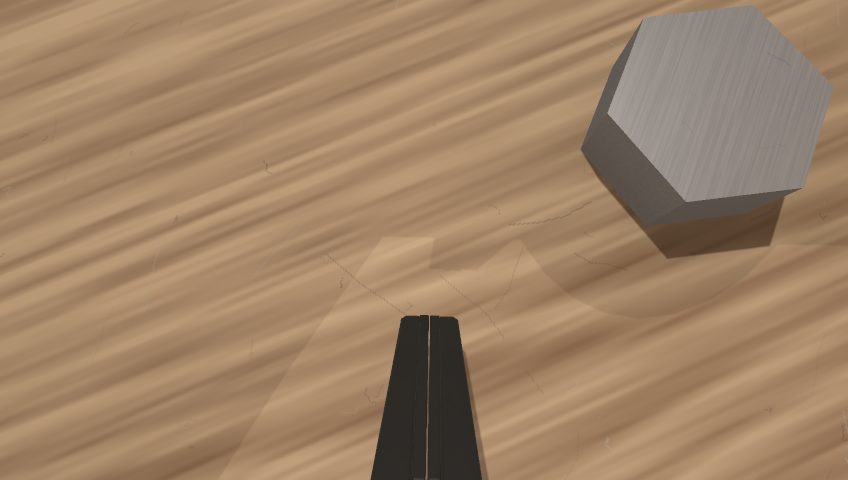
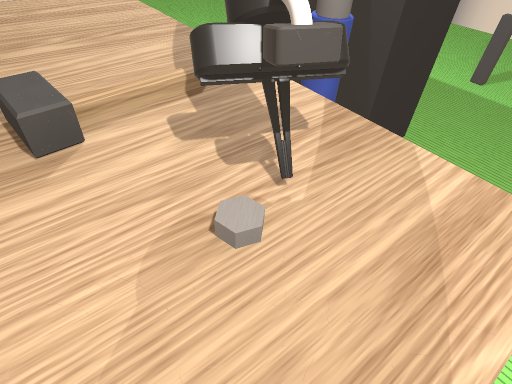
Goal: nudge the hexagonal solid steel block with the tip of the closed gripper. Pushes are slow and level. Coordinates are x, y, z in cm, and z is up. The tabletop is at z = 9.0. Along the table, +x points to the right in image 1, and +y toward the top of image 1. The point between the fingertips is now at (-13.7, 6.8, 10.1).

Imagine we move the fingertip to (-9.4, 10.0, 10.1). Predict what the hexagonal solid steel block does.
It slides along with almost no turn.
